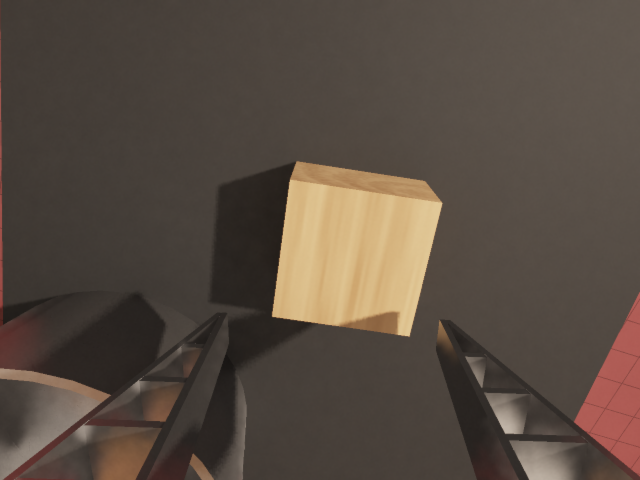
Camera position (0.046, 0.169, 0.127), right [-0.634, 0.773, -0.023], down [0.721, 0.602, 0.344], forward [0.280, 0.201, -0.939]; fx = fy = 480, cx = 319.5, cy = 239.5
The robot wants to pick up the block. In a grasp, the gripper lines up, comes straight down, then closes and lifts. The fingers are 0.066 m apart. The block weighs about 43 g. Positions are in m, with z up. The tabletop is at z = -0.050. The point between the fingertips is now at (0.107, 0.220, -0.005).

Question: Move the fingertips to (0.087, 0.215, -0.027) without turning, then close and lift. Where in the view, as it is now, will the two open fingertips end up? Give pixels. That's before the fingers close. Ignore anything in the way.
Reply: (263, 249) and (455, 255)

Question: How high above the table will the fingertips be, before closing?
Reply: 0.023 m

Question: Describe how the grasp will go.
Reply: It's held firmly, and lifts cleanly.
